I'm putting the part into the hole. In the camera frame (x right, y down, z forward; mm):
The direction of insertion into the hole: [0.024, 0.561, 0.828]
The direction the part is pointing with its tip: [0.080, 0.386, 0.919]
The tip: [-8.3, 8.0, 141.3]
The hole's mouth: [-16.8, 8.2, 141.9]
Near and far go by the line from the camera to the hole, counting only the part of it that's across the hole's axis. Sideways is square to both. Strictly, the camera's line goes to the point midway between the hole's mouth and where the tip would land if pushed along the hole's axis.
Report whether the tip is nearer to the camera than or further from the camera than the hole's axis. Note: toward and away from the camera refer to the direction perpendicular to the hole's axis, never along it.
Nearer
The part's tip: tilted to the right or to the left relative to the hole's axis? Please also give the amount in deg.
6 degrees right
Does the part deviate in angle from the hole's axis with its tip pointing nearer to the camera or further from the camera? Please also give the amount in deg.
10 degrees further
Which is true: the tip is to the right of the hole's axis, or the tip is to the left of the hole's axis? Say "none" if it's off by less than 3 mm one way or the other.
Right
